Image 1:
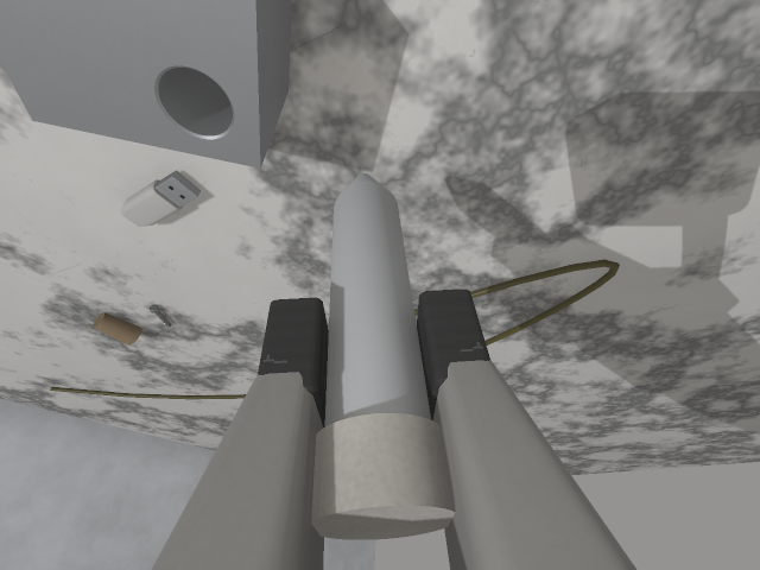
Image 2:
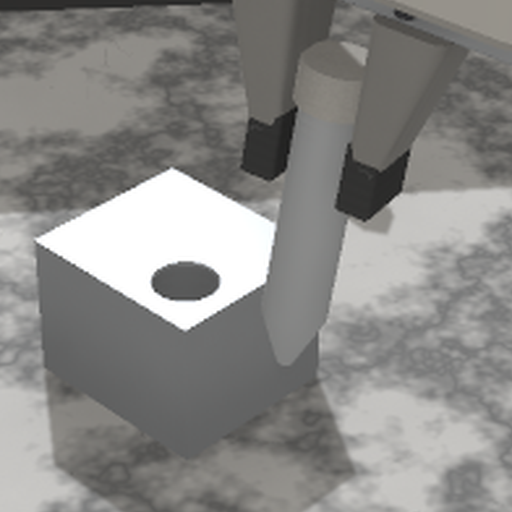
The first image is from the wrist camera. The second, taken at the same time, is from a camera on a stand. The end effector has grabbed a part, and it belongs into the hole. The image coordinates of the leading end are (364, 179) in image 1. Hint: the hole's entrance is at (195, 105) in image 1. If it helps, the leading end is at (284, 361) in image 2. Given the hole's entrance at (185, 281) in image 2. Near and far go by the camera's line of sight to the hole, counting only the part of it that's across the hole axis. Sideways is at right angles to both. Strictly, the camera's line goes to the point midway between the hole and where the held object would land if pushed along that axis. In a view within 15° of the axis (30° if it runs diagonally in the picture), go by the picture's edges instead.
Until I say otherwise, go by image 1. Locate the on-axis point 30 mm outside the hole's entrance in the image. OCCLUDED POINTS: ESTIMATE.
(143, 189)

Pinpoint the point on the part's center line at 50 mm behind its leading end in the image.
(373, 332)

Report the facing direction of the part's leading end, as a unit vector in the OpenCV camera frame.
[-0.06, -0.73, 0.68]

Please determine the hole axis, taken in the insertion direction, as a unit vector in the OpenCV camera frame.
[0.04, -0.81, 0.59]

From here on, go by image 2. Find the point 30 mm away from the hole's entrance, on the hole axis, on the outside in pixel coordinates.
(183, 180)

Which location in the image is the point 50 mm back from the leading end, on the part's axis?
(320, 178)

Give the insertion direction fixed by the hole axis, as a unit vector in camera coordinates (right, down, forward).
[-0.03, 0.81, 0.58]

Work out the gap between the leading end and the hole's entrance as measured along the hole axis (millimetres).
3 mm

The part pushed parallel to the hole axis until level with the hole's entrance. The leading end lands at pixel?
(284, 369)

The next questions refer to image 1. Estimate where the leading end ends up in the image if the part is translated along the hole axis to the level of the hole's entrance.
(364, 173)

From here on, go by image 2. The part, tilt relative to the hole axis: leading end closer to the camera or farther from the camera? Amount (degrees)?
closer, 2.7 degrees

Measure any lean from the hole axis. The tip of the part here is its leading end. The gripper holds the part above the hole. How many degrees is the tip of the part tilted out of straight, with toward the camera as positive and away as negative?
+2.7°

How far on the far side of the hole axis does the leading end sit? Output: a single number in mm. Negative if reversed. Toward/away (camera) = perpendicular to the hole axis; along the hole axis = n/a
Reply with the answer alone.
-36

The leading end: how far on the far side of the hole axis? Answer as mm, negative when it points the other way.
-36

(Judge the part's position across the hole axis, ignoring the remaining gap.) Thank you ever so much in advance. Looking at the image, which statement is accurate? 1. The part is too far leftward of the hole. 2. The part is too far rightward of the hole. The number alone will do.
2

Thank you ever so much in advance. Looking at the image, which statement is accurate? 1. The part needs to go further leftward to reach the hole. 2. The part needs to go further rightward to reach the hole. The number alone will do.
1

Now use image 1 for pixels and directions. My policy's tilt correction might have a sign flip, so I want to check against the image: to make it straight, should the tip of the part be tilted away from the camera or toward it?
The tip should be tilted toward the camera.

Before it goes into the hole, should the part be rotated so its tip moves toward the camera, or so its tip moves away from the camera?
It should be rotated so its tip moves toward the camera.
